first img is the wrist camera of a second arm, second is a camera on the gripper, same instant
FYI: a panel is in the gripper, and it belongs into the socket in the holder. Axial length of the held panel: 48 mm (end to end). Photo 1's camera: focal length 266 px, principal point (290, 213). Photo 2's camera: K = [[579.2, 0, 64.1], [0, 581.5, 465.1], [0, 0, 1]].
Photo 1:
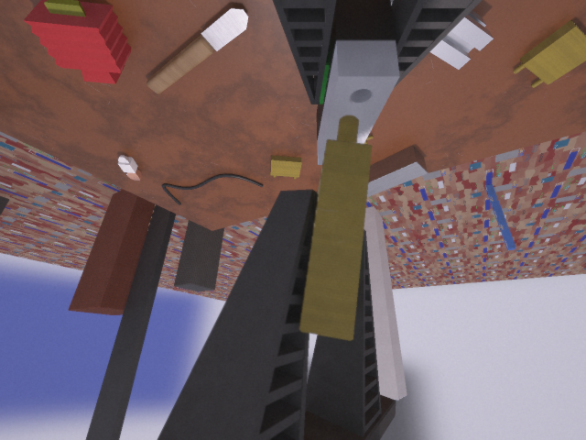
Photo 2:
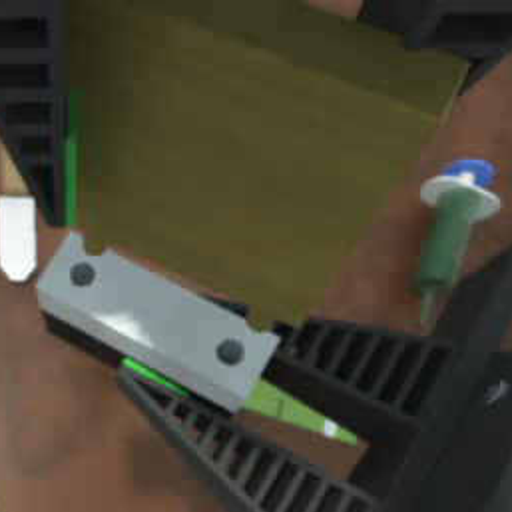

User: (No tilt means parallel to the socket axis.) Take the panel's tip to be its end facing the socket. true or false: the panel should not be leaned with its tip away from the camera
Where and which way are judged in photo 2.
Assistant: false
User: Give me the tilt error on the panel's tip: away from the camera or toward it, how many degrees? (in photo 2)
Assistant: Toward the camera, 8.9°
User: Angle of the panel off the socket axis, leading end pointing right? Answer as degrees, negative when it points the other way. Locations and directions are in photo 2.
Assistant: -2.5
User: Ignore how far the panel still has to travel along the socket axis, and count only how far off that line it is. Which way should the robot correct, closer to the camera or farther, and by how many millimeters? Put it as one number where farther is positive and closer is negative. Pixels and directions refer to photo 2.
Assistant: -2 mm
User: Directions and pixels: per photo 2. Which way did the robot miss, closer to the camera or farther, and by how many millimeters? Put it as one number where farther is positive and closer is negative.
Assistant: +2 mm
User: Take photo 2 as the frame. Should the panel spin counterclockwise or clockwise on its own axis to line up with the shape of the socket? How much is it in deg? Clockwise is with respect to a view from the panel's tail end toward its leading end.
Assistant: Clockwise, 2.3 degrees
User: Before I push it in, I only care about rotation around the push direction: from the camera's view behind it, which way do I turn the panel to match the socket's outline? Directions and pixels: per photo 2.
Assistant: Clockwise
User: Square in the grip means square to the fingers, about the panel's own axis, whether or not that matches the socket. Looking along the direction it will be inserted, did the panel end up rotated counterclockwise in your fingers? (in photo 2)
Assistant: No
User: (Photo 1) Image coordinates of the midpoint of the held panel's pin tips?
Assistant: (339, 151)
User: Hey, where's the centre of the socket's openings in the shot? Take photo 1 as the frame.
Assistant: (347, 132)
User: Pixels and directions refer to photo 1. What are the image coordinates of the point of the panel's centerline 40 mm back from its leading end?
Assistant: (322, 286)
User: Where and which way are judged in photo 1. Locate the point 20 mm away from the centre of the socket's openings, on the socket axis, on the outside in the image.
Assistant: (351, 192)
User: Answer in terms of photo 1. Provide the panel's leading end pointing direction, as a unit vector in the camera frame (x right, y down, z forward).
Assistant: [0.16, -0.96, 0.23]
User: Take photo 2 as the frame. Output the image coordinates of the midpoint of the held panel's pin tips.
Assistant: (174, 284)
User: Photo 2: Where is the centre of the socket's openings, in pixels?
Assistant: (154, 311)
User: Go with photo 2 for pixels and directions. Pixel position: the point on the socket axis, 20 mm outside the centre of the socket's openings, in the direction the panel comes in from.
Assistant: (163, 259)
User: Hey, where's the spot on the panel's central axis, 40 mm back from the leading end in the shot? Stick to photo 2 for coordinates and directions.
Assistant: (231, 84)
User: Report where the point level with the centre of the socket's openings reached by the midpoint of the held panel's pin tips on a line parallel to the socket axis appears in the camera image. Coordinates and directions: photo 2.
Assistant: (170, 302)
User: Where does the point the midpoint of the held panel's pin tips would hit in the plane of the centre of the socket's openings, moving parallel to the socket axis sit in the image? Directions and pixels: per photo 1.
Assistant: (338, 129)
